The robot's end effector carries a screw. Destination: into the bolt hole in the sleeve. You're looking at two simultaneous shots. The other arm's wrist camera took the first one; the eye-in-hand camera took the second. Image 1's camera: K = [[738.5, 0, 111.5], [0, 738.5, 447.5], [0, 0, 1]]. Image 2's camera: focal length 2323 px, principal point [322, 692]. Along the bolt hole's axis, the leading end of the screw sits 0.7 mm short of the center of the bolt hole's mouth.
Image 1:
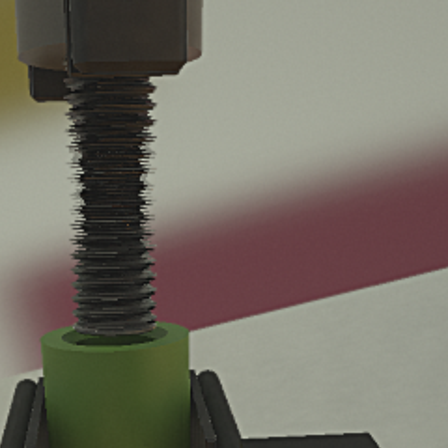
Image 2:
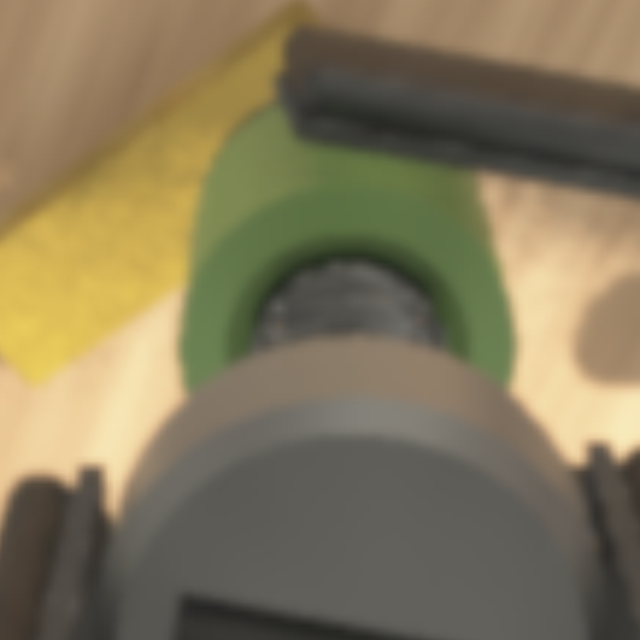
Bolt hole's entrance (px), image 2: [347, 353]
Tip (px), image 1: [114, 329]
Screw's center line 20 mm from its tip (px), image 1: [111, 176]
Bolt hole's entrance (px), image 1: [114, 334]
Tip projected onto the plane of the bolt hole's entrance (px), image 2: [347, 353]
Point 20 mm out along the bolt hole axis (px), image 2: [354, 477]
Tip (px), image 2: [347, 357]
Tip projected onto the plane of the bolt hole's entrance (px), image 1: [114, 334]
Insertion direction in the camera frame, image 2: [-0.01, -0.46, 0.89]

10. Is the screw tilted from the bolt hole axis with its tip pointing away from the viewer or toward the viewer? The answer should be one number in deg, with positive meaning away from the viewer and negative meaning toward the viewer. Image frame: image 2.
2

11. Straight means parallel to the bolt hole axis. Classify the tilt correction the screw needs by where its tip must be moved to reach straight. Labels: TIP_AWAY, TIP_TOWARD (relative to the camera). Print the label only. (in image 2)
TIP_TOWARD
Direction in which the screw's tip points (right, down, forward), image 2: [0.01, -0.43, 0.90]
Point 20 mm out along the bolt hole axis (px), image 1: [107, 182]

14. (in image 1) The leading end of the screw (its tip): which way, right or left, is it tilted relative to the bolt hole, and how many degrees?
Left, 2°
